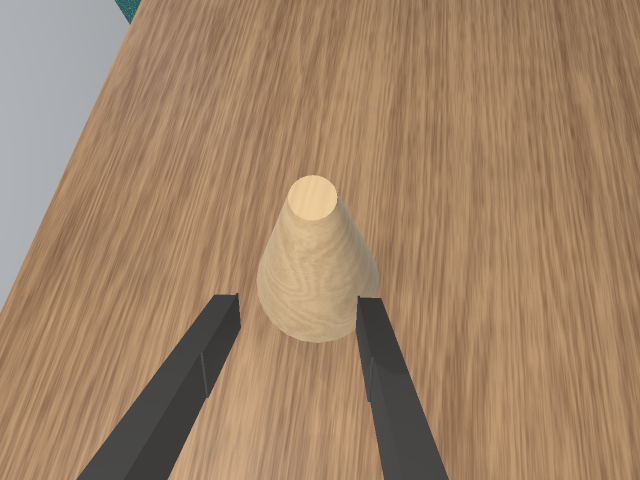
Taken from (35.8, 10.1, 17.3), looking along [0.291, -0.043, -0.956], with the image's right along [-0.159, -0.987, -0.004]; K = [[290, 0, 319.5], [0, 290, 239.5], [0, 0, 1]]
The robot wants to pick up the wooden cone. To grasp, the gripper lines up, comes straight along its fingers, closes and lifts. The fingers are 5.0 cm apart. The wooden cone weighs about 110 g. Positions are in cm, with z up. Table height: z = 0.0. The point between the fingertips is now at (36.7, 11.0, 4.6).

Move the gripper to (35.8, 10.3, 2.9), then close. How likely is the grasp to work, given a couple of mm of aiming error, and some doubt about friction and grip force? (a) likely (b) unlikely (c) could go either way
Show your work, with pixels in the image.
Open fingertips: (265, 328) and (370, 331)
Their height above the table: 2.9 cm
Way in: clear.
The fingers overlap it by 0.6 cm from their tips.
They meet a corner or a slope.
That's too steep for friction to hold.
Answer: b

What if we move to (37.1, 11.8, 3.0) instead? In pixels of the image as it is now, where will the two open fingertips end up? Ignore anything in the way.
(230, 305) and (334, 308)

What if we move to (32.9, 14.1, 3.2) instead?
(182, 412) and (298, 415)

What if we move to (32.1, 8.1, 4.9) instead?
(325, 420) and (459, 424)

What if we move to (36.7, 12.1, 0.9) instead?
(237, 318) and (328, 320)

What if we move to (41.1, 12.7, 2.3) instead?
(213, 235) and (305, 237)

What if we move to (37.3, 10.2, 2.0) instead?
(266, 298) and (363, 300)
